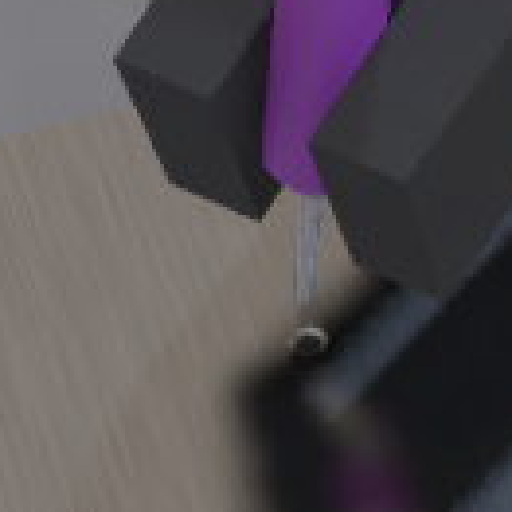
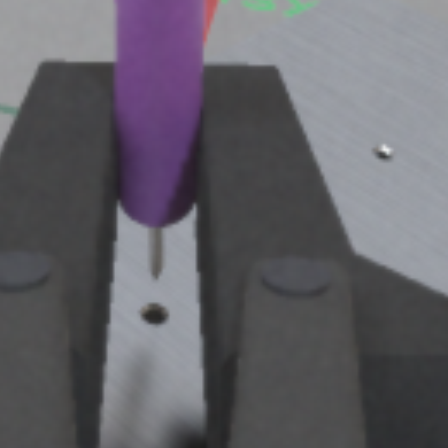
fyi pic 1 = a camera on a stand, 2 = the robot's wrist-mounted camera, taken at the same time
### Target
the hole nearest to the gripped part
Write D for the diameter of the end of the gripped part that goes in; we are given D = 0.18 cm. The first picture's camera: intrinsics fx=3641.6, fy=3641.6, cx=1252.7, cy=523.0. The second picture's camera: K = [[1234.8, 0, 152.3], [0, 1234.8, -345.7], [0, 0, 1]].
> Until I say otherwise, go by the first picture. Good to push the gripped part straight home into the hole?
No. Tilt the gripped part's top 15.2 degrees left and 8.4 degrees toward the camera, pivoting on its bottom. Move the gripped part 1 mm away from the camera. Then slide it straight in.
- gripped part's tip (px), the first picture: (300, 312)
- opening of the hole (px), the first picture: (307, 341)
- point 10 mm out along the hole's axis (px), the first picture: (287, 258)
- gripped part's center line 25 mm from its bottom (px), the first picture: (326, 55)
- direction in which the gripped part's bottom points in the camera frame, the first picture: [-0.24, 0.78, 0.58]
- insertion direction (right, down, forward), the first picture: [-0.04, 0.64, 0.76]
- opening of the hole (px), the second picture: (154, 314)
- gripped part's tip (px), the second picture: (155, 279)
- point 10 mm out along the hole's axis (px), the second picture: (164, 237)
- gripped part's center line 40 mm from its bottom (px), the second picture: (159, 19)
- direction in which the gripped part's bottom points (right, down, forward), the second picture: [-0.01, 0.87, 0.49]
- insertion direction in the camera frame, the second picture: [-0.11, 0.97, 0.23]
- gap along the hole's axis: 4 mm
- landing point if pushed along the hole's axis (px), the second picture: (151, 311)
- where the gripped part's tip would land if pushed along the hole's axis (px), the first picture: (308, 345)
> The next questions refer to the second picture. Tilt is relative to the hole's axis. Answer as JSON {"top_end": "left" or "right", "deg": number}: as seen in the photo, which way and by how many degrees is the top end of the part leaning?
{"top_end": "left", "deg": 4.2}
